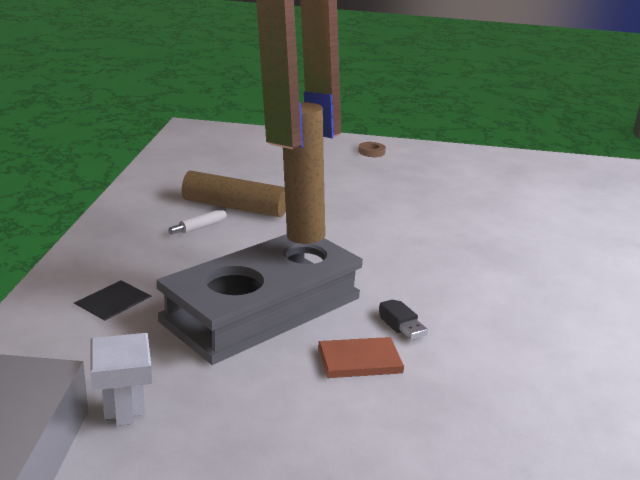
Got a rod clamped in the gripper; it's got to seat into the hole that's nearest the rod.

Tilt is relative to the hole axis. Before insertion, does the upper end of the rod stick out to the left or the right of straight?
left
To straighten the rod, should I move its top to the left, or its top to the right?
Top to the right
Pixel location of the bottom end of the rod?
[306, 235]
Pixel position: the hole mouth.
[305, 253]
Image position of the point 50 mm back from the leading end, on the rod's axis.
[303, 158]
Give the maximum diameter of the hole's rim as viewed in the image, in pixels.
39 px
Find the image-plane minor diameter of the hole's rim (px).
18 px
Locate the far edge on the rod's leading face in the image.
[306, 227]
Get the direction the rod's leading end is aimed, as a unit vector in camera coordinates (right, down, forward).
[0.02, 0.90, 0.43]
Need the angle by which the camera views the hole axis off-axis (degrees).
62 degrees
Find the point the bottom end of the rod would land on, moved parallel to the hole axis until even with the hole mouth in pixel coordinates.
[305, 255]
